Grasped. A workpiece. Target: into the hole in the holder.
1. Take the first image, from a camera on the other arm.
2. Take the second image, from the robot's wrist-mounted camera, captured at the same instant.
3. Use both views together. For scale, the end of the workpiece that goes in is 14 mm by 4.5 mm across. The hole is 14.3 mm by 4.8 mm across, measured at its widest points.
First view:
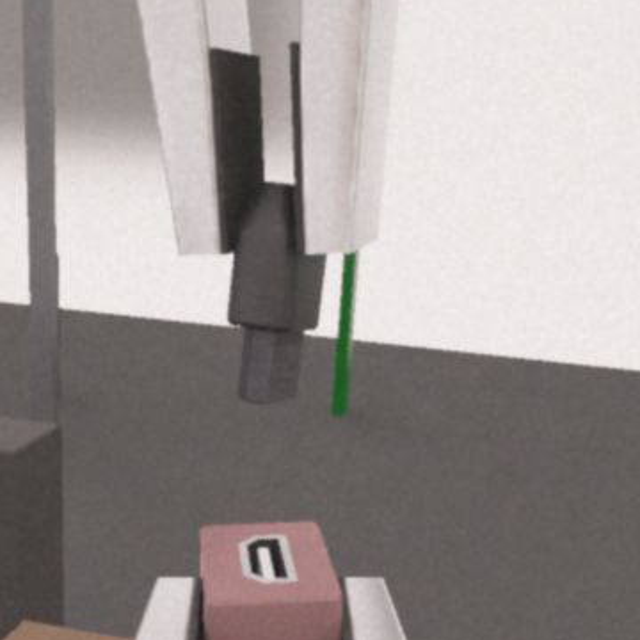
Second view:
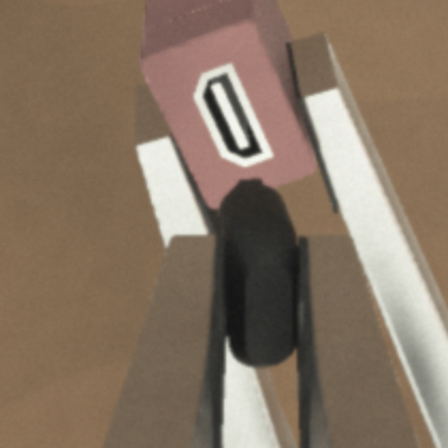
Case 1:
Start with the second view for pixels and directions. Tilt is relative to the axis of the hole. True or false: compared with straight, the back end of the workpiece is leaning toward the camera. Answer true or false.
true
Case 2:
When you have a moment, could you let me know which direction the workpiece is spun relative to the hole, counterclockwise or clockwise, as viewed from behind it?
Clockwise
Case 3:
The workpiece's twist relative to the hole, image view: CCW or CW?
CW
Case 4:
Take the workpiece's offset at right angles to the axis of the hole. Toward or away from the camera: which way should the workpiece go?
Toward the camera
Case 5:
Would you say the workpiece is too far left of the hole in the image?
No
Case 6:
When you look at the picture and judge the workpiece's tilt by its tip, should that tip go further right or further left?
The tip should go further right.
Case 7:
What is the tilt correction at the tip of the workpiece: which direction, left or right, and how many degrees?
Right, 5°
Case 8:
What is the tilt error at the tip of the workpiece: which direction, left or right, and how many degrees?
Left, 5°
